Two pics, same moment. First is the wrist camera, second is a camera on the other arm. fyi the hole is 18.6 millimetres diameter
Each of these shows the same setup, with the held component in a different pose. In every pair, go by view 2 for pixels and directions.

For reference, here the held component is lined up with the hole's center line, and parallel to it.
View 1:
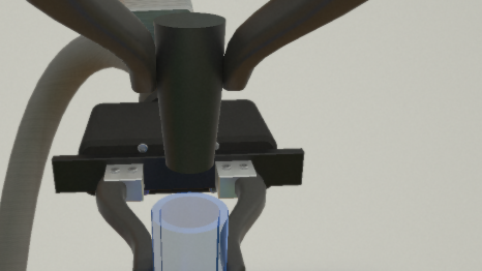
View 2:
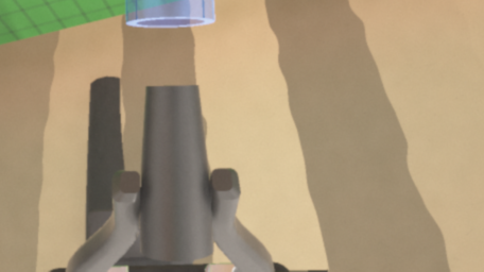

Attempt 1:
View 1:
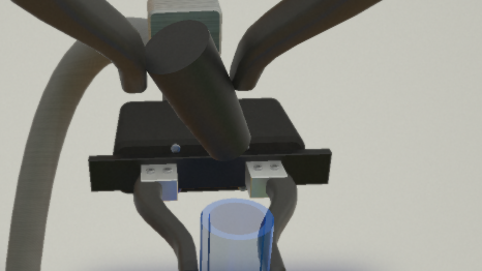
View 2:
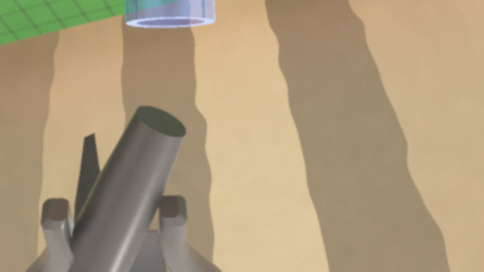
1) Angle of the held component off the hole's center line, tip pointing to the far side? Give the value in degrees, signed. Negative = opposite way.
-22
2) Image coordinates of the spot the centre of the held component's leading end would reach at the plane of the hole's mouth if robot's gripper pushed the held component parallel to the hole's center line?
(158, 21)
